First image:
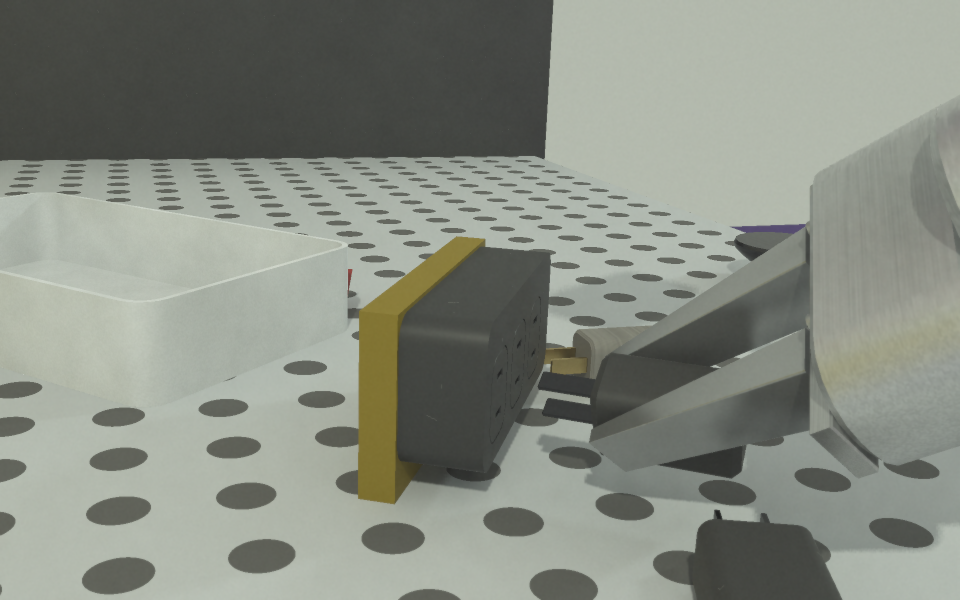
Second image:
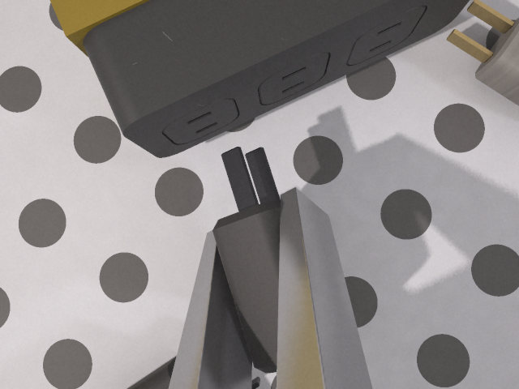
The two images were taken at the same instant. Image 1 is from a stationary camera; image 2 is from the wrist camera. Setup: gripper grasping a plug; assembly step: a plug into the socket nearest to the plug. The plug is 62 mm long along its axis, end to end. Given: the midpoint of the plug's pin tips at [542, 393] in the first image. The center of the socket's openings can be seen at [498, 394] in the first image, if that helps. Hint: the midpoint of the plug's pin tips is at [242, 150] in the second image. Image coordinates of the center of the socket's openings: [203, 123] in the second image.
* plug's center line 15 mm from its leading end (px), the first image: [589, 401]
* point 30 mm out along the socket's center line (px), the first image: [596, 406]
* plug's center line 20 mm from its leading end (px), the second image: [262, 213]
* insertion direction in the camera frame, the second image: [-0.42, -0.90, 0.10]
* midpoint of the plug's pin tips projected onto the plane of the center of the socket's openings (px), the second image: [225, 113]
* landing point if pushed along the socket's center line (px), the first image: [503, 388]

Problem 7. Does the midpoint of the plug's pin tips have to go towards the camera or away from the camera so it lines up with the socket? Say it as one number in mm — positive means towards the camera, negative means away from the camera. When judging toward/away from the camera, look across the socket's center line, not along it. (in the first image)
7.2

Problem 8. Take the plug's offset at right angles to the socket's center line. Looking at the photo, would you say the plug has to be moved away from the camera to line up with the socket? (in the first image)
No

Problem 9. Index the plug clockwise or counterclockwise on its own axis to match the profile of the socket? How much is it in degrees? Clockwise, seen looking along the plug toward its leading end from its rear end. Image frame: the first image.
30 degrees clockwise

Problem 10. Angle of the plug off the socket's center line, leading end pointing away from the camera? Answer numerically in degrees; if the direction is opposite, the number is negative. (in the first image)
7

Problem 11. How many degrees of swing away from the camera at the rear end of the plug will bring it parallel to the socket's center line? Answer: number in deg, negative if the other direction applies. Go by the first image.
7

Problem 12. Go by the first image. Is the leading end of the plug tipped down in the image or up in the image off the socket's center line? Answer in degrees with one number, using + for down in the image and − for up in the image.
-2

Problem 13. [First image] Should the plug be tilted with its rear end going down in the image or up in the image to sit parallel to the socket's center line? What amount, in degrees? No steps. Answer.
2 degrees up

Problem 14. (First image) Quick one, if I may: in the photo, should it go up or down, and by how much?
Down, 1.8 mm

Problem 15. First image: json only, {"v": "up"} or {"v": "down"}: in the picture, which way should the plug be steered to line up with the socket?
{"v": "down"}
